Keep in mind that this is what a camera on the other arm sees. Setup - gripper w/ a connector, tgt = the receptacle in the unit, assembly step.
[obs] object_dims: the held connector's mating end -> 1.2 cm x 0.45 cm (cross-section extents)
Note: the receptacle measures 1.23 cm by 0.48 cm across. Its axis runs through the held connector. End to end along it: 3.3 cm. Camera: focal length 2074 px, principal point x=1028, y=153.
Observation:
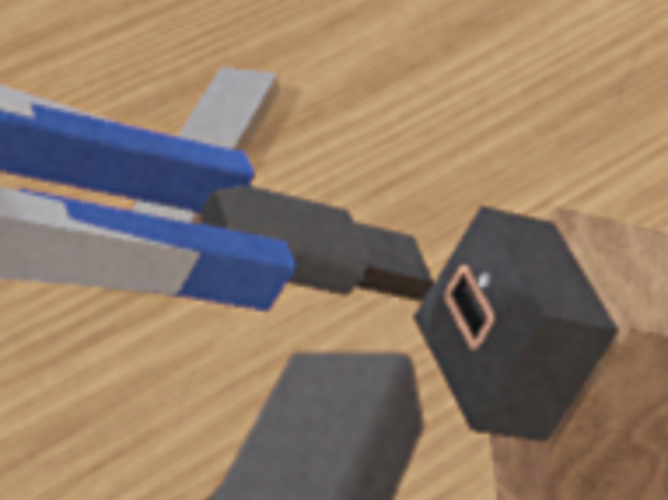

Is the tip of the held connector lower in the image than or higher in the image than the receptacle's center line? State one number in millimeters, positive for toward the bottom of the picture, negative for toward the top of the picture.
-4.2
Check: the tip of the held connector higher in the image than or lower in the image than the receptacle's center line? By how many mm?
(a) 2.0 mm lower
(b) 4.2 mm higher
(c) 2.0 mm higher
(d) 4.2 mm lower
b
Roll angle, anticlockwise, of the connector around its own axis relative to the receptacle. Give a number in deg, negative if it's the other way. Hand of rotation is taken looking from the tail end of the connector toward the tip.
-0.8
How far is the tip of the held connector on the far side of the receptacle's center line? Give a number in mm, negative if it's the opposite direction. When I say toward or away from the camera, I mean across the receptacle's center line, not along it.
0.4
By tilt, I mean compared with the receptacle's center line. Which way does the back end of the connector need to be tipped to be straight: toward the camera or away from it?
The back end needs to be tipped toward the camera.
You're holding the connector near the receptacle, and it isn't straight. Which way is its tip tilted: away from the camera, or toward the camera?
toward
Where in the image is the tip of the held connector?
x=418, y=269
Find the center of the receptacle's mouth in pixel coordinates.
x=469, y=306
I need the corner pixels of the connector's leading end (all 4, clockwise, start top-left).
x=415, y=234, x=435, y=281, x=421, y=303, x=401, y=256
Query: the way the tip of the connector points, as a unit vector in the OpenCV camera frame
[0.69, 0.24, 0.68]
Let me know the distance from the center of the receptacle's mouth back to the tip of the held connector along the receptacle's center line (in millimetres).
10.1
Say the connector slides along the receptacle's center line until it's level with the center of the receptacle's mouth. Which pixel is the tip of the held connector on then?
x=473, y=280
